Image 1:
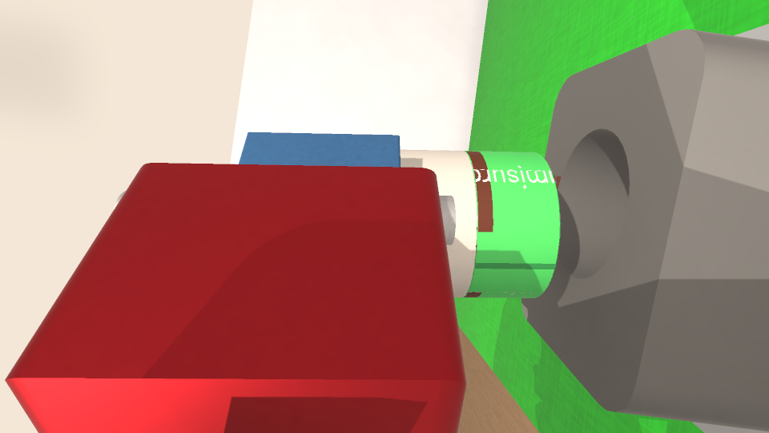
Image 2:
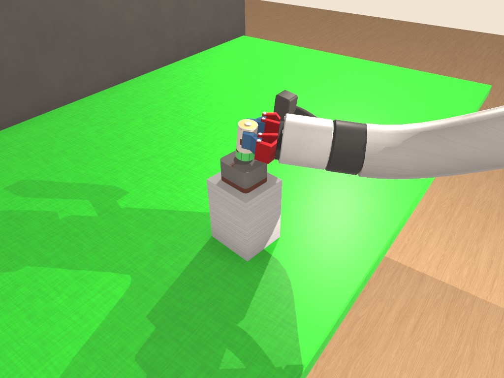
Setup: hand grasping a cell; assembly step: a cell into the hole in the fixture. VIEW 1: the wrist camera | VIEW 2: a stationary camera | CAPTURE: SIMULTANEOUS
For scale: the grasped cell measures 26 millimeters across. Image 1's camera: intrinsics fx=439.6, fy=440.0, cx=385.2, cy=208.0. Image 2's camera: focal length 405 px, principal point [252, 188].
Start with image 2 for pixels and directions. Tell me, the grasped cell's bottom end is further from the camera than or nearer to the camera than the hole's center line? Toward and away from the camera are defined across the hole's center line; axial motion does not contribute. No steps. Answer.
nearer

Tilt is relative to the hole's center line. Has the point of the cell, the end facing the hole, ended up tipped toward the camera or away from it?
Away from it

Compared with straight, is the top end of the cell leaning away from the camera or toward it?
Toward

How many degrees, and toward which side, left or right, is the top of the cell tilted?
5 degrees, right

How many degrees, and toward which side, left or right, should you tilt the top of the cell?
5 degrees, left
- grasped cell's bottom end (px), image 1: [531, 224]
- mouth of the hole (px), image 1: [585, 203]
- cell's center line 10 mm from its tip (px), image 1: [476, 223]
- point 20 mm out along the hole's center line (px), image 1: [474, 188]
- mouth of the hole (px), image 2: [243, 159]
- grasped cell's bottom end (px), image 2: [245, 155]
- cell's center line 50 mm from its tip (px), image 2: [248, 124]
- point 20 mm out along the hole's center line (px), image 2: [242, 147]
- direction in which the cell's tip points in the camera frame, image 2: [-0.09, 0.76, 0.64]
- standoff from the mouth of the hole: 8.5 mm
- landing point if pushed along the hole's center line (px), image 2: [245, 161]
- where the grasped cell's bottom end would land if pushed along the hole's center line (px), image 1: [577, 231]

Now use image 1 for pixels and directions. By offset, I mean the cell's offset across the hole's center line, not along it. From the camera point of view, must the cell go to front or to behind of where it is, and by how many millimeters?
To front, 1.2 mm

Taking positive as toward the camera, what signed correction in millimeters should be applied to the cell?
+1.2 mm
